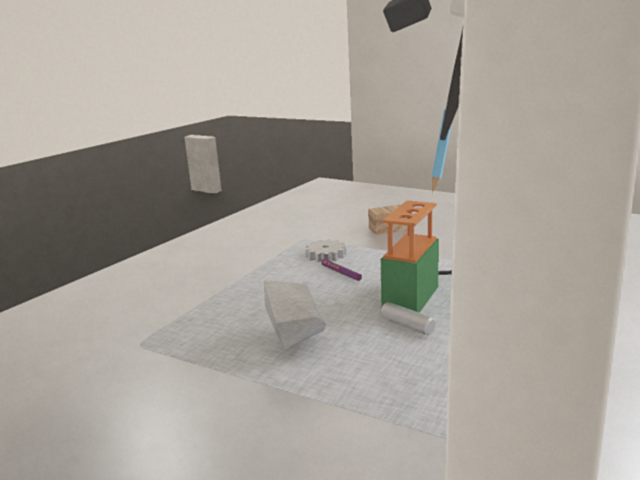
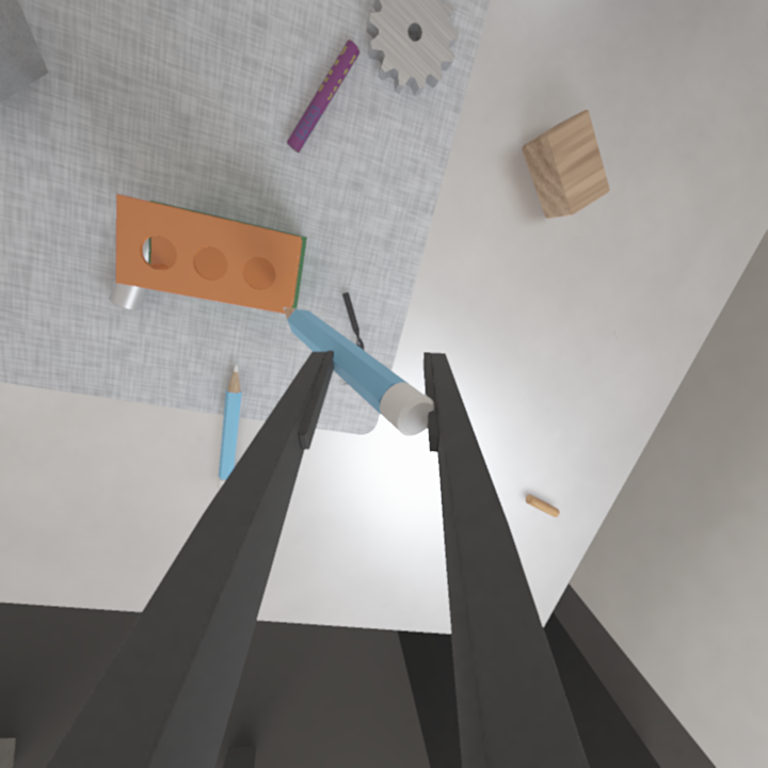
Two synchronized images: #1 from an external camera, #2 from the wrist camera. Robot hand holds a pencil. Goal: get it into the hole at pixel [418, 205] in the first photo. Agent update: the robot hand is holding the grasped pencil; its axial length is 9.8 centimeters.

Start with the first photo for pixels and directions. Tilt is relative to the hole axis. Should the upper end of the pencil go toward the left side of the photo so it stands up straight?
Yes
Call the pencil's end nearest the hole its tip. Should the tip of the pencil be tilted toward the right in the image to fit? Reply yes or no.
yes
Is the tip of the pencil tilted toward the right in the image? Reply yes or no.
no
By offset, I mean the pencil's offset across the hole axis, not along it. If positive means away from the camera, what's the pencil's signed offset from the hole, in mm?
+8.3 mm
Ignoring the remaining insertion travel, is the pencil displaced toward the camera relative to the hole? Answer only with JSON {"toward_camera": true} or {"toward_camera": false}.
{"toward_camera": false}
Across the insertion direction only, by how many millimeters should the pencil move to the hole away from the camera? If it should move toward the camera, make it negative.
-8.3 mm
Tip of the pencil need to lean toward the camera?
No
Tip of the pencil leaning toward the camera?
Yes
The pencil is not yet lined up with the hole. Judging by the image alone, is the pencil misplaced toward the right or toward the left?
Toward the right
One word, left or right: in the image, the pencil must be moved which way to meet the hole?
left
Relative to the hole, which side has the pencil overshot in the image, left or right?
Right
